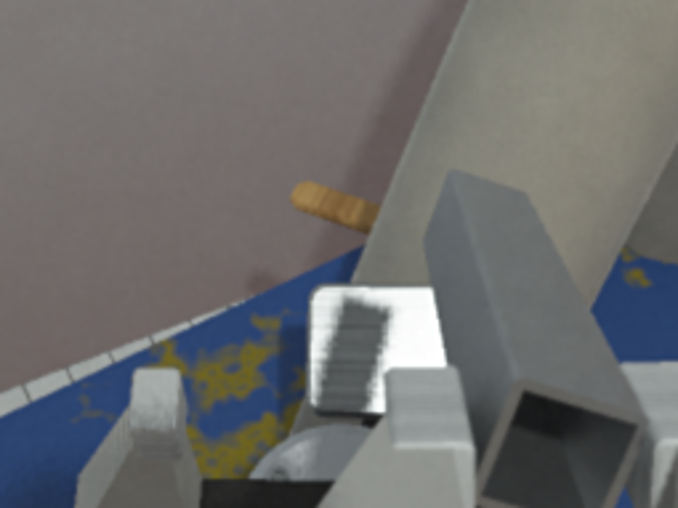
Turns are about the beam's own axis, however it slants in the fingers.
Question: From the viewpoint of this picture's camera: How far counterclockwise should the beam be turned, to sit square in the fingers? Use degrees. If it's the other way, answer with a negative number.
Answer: 19
